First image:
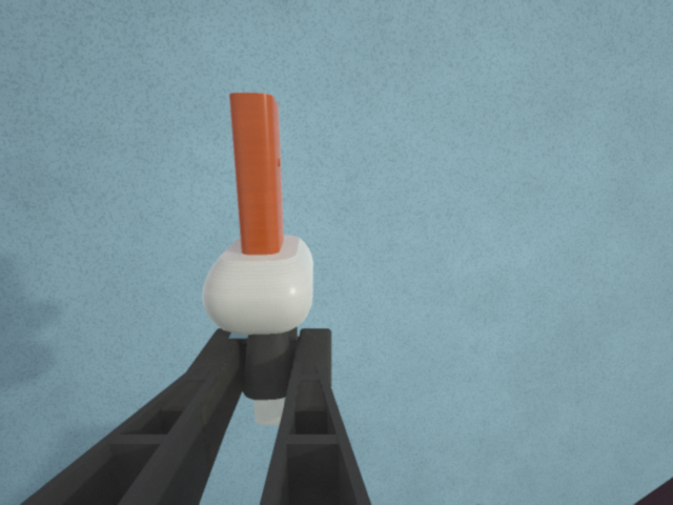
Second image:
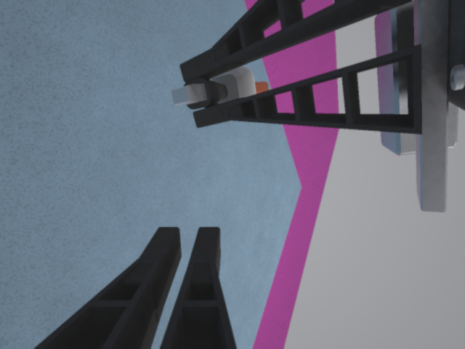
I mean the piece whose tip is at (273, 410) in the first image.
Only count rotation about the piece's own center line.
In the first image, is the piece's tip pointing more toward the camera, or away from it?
away
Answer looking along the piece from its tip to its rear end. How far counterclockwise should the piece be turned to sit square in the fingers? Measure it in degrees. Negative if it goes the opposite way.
4
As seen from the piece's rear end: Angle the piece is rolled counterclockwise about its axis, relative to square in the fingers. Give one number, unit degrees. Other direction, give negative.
4
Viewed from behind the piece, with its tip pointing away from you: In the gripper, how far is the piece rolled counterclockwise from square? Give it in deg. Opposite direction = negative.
4
